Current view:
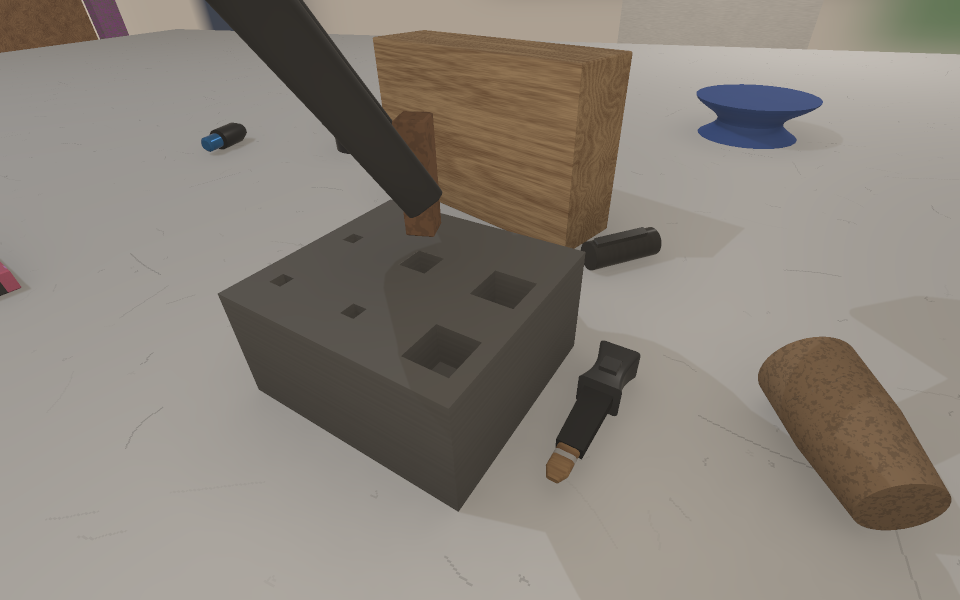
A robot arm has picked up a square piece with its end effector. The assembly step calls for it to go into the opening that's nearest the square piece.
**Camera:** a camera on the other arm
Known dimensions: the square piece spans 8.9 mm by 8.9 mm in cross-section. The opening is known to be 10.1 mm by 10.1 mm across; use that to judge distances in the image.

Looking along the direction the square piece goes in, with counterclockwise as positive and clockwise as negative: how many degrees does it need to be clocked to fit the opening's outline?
-22.4°
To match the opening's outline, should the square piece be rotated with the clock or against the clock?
with
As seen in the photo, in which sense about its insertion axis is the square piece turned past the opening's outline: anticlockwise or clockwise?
anticlockwise
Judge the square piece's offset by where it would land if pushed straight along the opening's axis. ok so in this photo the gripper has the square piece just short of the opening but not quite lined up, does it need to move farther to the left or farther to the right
farther to the left
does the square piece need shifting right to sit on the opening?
no
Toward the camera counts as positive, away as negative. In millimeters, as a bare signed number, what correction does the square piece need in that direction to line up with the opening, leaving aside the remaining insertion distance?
4
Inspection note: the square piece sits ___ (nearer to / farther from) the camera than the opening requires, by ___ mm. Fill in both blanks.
Farther from, 4 mm
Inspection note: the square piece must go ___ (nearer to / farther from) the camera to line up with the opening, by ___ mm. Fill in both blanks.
Nearer to, 4 mm
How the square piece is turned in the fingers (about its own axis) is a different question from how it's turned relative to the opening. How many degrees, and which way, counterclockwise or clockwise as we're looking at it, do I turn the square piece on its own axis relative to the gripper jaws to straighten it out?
27.8 degrees counterclockwise
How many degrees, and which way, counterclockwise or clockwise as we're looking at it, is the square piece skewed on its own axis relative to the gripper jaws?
27.8 degrees clockwise
